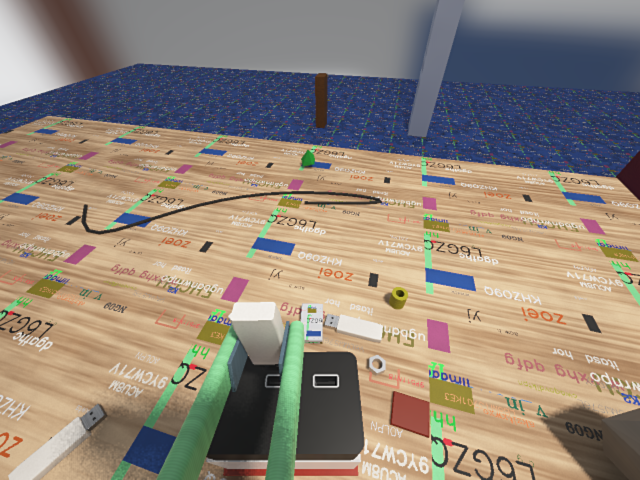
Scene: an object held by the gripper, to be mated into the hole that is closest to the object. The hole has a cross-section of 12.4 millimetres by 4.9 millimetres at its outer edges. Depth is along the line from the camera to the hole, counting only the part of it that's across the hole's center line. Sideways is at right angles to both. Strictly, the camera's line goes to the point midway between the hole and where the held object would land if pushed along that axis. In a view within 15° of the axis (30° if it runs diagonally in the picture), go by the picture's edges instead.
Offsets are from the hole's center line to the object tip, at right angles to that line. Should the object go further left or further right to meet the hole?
left
